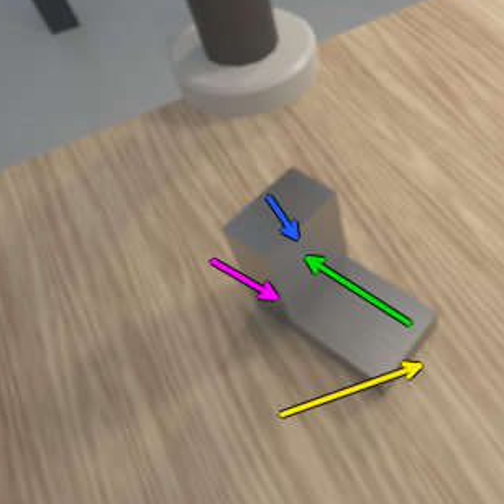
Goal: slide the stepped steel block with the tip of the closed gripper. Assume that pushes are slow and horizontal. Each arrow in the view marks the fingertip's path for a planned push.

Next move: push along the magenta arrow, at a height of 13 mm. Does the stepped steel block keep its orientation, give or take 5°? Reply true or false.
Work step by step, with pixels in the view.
The push goes from [212, 261] to [275, 297].
In the view, it goes mostly right.
The center of mass is at [315, 274]. Projected to the push's height, it's at [318, 284].
The push's line passes below the center of mass.
Pushing right, below the center of mass, turns it counterclockwise.
Answer: false
